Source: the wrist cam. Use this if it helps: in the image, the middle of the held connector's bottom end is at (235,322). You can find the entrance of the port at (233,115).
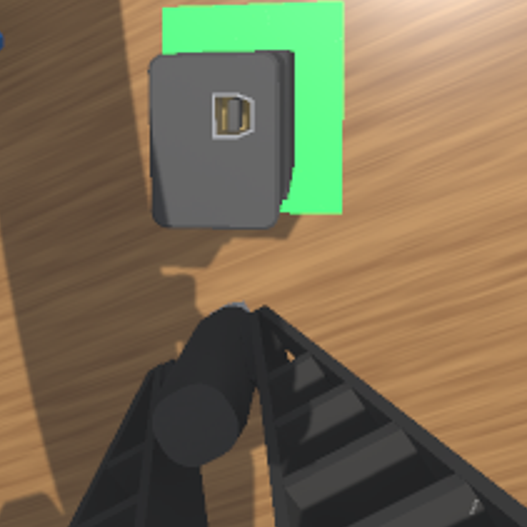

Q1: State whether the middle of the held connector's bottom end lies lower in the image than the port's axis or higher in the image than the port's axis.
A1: Lower
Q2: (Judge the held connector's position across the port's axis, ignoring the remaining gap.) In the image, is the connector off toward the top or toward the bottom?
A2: Bottom
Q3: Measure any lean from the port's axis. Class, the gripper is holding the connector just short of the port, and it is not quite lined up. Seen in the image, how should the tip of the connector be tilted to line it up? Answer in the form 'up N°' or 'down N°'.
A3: up 5°
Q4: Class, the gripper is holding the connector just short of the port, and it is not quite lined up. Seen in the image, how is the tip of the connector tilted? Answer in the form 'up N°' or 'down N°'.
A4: down 5°
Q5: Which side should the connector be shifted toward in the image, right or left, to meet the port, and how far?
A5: Left, 2.8 mm
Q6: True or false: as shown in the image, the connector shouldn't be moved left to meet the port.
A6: False
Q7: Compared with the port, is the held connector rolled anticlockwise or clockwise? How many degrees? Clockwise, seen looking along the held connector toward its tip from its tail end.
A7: Anticlockwise, 32°
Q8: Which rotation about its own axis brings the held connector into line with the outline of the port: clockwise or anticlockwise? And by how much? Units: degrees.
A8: Clockwise, 32°
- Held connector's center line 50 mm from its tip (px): (197,419)
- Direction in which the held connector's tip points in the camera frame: [0.20, -0.05, 0.98]
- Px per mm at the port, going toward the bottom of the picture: 4.7
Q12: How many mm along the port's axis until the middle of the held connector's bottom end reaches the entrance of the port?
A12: Hard to tell when looking along the axis: probably 4 to 21 mm. A look from the side would settle it.
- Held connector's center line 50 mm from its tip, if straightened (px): (197,451)
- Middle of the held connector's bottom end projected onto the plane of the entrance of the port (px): (243,296)
